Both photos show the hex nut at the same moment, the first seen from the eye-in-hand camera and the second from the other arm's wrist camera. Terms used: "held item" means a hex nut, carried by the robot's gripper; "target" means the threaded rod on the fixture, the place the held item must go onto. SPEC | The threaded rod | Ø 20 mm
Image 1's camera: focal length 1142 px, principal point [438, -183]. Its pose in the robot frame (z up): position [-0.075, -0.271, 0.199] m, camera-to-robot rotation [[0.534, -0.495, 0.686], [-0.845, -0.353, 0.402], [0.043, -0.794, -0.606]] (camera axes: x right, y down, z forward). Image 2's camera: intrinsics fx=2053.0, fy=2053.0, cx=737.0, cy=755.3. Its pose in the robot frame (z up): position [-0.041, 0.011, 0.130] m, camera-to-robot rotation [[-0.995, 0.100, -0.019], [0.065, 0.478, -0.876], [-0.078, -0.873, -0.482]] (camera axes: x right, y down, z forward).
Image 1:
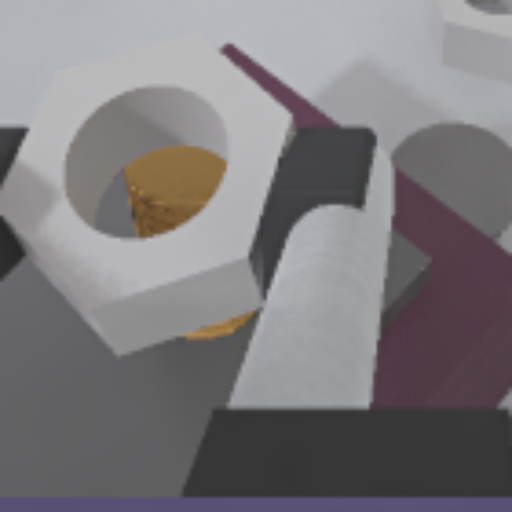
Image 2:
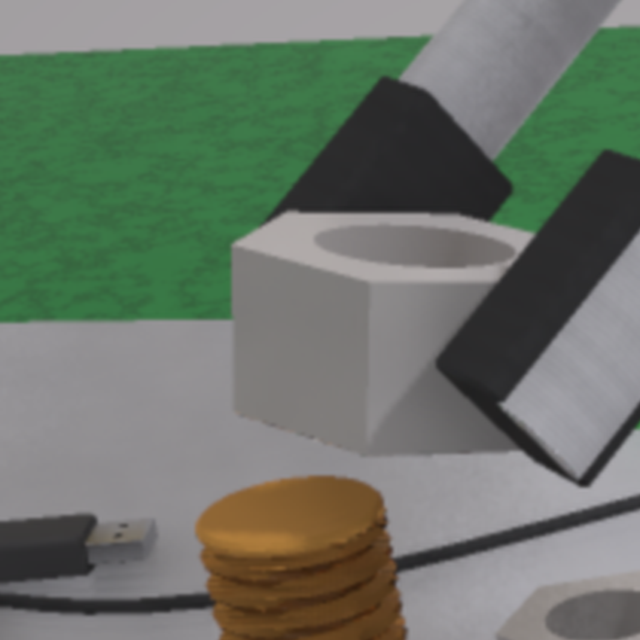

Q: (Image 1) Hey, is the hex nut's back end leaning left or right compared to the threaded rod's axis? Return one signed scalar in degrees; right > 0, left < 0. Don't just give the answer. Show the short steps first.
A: Lower end at [170, 215]
10 mm back along its center line: [157, 183]
If it were straight, that would be at [163, 170]
The difference has a component of 7.6 px left
At about 8.06 px/mm, that's 7.6 / 8.06 = 0.9 mm
Its back end leans asin(0.9 / 10) = 5° that way, so its lower end points right
=> -5

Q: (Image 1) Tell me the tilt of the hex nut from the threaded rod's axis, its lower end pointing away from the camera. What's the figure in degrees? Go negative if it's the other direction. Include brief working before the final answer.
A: Lower end at [170, 215]
10 mm back along its center line: [157, 183]
If it were straight, that would be at [163, 170]
The difference has a component of 10.3 px toward the camera
At about 6.45 px/mm, that's 10.3 / 6.45 = 1.6 mm
Its back end leans asin(1.6 / 10) = 9° that way, so its lower end points away from the camera
=> 9

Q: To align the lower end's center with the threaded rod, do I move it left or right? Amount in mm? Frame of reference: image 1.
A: Right, 3.9 mm

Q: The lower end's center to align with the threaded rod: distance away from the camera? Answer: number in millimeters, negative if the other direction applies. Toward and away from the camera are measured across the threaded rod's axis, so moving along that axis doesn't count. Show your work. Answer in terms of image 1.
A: Image 1: lower end at [170, 215], threaded rod at [189, 146]
Image 2: lower end at [411, 409], threaded rod at [288, 508]
Let g be the gap along the axis, d the offset away from image 1's camera, and s the offset to the right in image 1
s ≈ -3.9 mm
In image 1 it looks -8.3 mm out along the axis: 0.61 g + 0.79 d + 0.01 s = -8.3
In image 2 it looks 8.1 mm out along the axis: 0.94 g - 0.22 d + 0.27 s = 8.1
Solving: g = 6.2 mm, d = -15.2 mm
=> 15.2
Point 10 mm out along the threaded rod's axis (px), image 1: [183, 104]
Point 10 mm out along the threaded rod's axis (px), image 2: [270, 415]
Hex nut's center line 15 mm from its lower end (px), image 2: [415, 265]
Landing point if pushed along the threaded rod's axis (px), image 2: [420, 465]
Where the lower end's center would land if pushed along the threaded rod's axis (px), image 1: [175, 241]

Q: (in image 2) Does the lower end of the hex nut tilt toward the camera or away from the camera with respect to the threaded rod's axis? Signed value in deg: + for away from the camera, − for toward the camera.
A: -2
